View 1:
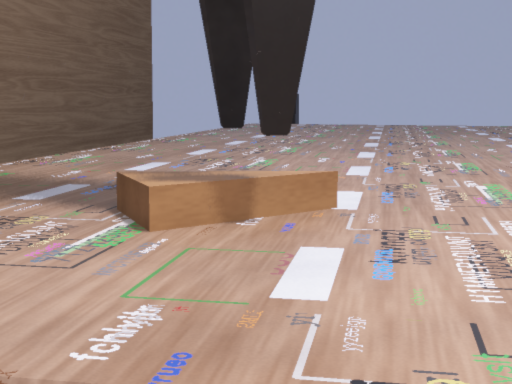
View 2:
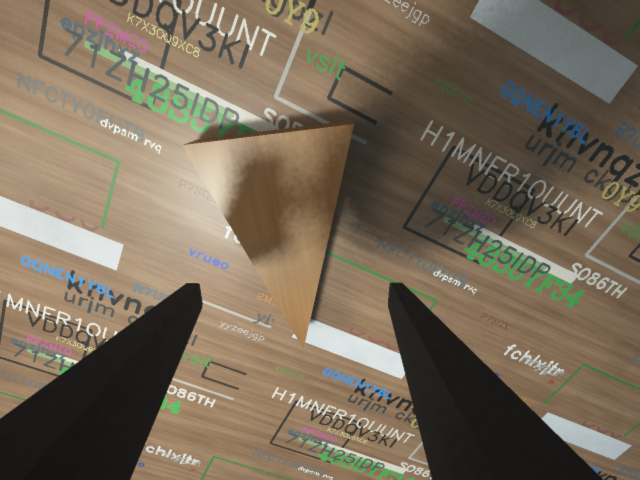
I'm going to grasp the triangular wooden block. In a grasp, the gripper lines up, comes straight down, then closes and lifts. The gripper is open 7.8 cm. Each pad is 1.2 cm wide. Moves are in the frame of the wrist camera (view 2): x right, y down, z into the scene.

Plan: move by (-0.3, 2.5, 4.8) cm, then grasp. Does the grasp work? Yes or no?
Yes

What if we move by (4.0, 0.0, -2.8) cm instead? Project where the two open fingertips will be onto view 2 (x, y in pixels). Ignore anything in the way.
(291, 307) and (524, 306)

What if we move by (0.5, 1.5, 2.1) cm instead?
(227, 318) and (390, 318)

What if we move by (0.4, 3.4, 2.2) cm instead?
(225, 356) and (387, 356)

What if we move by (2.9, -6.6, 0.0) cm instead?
(270, 134) and (458, 134)

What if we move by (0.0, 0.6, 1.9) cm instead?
(215, 299) and (380, 299)

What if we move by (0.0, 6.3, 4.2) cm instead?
(228, 398) and (372, 397)

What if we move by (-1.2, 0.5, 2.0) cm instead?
(189, 298) and (353, 297)

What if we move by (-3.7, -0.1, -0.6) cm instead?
(103, 293) and (299, 292)
